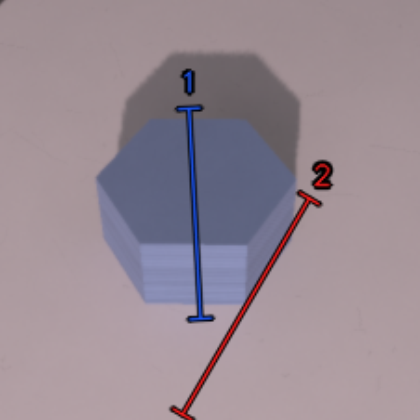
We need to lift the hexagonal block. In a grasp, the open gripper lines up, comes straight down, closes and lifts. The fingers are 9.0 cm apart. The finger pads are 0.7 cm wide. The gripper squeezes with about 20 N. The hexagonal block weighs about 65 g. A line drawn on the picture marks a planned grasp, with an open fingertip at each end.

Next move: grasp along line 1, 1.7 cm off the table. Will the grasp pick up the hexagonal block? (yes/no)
yes
